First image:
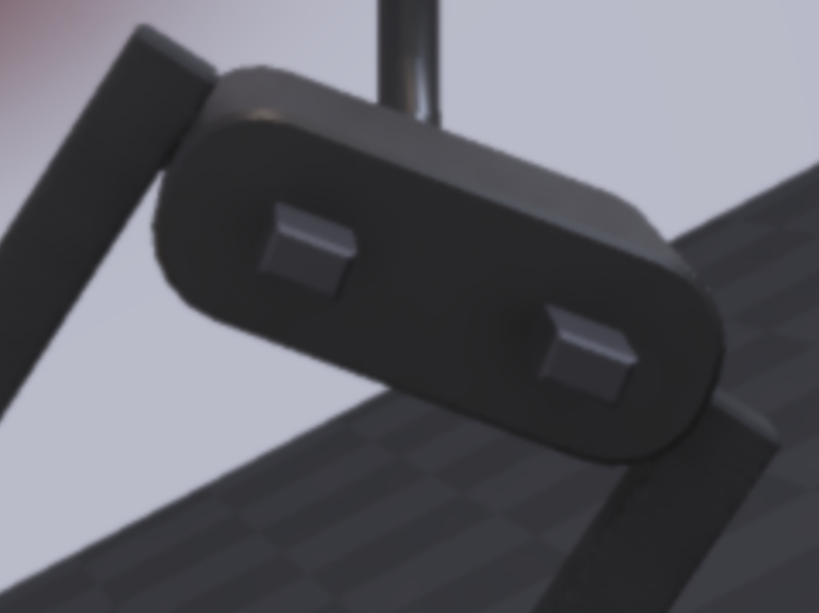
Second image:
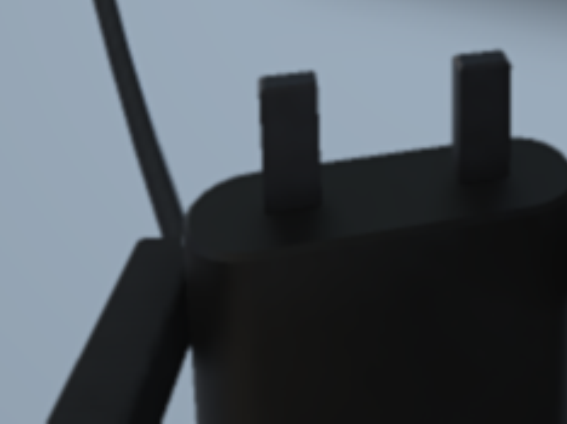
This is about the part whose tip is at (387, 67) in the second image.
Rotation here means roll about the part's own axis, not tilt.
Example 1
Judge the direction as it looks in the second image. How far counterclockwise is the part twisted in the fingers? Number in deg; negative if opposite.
12

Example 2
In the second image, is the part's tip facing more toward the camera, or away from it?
toward
